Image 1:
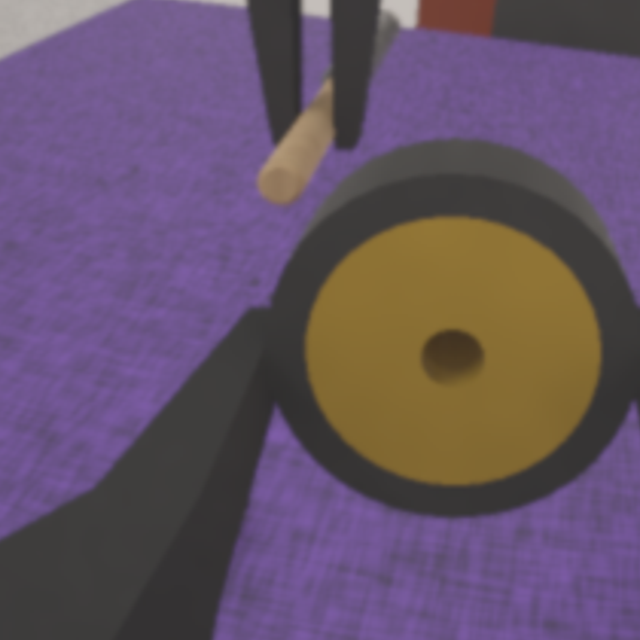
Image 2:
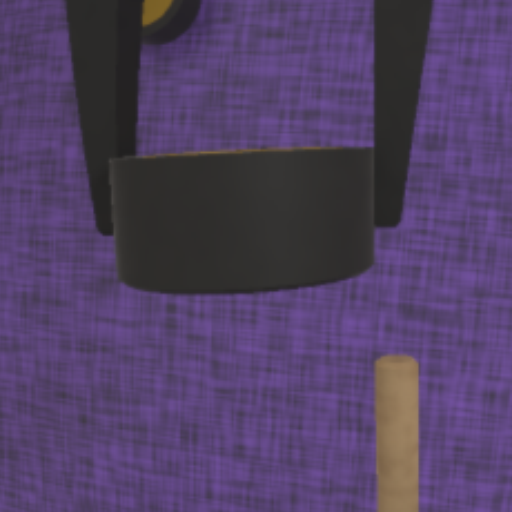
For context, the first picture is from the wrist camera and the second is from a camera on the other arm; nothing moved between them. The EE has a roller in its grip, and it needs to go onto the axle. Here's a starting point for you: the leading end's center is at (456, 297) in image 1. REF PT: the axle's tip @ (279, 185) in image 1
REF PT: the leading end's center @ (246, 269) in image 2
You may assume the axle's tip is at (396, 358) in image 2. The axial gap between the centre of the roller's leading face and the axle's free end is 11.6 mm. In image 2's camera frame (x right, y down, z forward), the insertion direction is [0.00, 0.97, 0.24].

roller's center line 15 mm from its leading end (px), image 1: (453, 346)
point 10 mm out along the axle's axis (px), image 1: (264, 208)
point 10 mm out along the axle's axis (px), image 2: (395, 288)
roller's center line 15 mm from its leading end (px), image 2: (242, 172)
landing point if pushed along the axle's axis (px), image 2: (249, 342)
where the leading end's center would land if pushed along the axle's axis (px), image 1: (459, 263)
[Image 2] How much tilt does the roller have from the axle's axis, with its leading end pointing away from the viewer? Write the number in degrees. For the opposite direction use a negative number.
3
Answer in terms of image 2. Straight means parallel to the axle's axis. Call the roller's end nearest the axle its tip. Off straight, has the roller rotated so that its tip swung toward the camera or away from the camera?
Away from the camera
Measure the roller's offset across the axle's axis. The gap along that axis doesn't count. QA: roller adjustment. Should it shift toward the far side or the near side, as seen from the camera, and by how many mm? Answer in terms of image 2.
Near side, 13.6 mm
